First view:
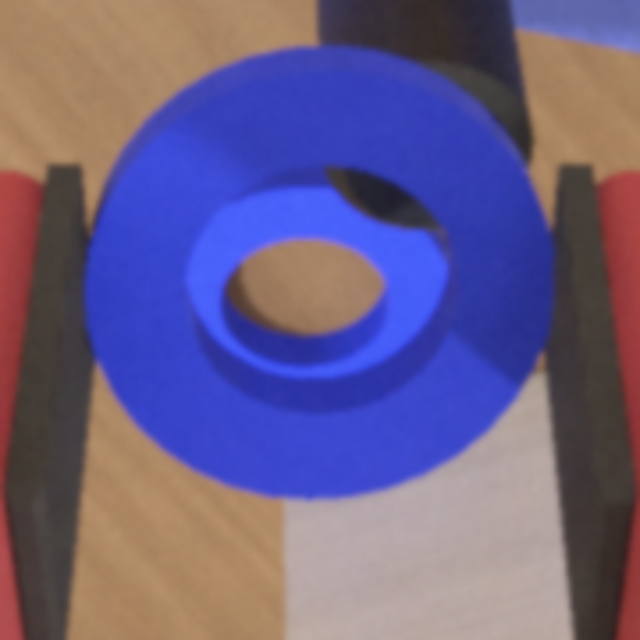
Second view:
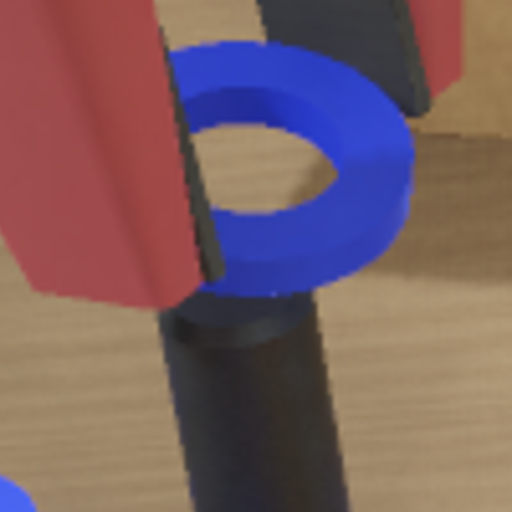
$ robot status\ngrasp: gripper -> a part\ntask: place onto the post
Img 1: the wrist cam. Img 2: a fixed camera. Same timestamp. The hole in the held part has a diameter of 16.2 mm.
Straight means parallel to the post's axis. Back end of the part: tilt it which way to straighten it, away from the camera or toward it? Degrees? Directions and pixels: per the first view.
Away from the camera, 15°
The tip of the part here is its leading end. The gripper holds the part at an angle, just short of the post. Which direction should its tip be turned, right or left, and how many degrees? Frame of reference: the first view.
Right, 4 degrees
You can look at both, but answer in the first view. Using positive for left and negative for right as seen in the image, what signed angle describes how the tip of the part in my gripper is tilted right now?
4°
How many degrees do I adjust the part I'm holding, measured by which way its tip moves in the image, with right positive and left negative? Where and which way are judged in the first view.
4°
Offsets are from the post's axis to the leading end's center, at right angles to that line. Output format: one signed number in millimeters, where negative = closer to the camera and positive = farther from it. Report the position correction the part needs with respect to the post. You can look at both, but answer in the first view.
-2.3
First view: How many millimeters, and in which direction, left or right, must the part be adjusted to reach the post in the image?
7.3 mm, right
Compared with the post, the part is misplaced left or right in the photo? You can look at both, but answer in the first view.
Left
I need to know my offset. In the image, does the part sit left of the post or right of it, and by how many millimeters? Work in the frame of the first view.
Left of it, 7.3 mm
